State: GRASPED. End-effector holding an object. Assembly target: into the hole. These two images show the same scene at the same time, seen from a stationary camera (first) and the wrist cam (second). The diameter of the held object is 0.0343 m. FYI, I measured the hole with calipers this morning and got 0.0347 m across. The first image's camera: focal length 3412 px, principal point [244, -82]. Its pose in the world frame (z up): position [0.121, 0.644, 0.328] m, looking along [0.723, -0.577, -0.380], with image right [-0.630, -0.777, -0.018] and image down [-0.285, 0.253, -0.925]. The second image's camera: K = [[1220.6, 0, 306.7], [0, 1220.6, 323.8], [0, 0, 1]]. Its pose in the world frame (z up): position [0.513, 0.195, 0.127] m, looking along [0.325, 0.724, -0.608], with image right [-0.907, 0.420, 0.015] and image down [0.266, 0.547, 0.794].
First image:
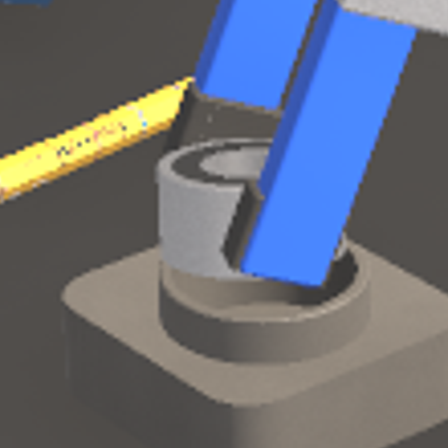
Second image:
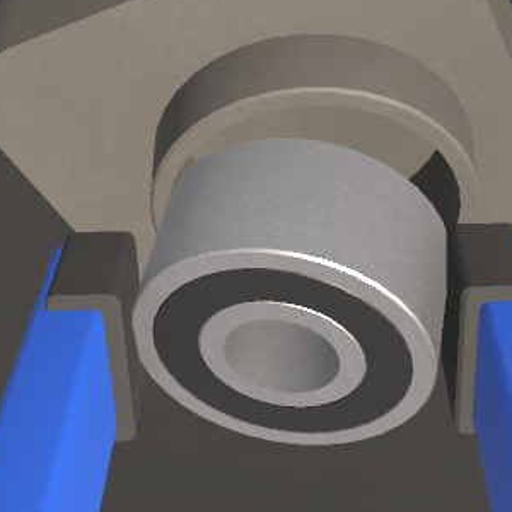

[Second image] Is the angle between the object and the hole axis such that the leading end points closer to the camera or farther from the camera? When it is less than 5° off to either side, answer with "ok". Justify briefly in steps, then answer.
If it were straight, the object would be seen about 49° from end-on
It's seen about 48° from end-on
Its tail end leans 49 - 48 = 1° closer to the camera, so its leading end points farther from the camera
Answer: ok

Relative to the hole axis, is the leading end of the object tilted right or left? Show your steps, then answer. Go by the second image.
Leading end at [305, 247]
10 mm back along its center line: [291, 310]
If it were straight, that would be at [307, 313]
The difference has a component of 15.4 px left
At about 8.81 px/mm, that's 15.4 / 8.81 = 1.7 mm
Its tail end leans asin(1.7 / 10) = 10° that way, so its leading end points right
Answer: right

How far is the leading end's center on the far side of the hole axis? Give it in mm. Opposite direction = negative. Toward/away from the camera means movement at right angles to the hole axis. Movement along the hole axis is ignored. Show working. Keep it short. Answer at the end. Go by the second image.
The second image: leading end at [305, 247], hole at [315, 214]
The first image: leading end at [252, 250], hole at [264, 268]
Let g be the gap along the axis, d the offset away from the second image's camera, and s the offset to the right in the second image
s ≈ -1.2 mm
In the second image it looks 3.8 mm out along the axis: 0.74 g + 0.68 d = 3.8
In the first image it looks -2.0 mm across the axis (right is positive): -0.97 d + 0.26 s = -2.0
Solving: g = 3.5 mm, d = 1.7 mm
Answer: 1.7

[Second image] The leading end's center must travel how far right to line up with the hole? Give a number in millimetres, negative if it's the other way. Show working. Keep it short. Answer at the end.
Leading end at [305, 247], hole at [315, 214]
Gap along the axis ≈ 3.6 mm
Pushed straight in, it lands at [305, 224]
Its miss has a component of 9.7 px left
Scale that way ≈ 8.35 px/mm
Offset = 9.7 / 8.35 = 1.2 mm
Answer: 1.2

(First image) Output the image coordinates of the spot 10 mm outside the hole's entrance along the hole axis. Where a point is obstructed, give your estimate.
[263, 220]

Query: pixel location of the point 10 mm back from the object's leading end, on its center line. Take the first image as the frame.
[251, 198]

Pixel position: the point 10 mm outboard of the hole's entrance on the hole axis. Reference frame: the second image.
[316, 278]

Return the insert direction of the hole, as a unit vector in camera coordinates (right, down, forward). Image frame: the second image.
[-0.01, -0.79, 0.61]

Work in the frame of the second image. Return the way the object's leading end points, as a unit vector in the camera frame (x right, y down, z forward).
[0.16, -0.76, 0.62]

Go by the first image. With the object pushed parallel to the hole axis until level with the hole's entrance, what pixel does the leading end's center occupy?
[253, 267]

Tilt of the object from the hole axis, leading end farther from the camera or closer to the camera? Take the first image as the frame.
closer

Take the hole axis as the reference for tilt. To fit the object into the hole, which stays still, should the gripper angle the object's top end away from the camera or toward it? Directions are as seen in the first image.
Angle the top end 10 degrees toward the camera.
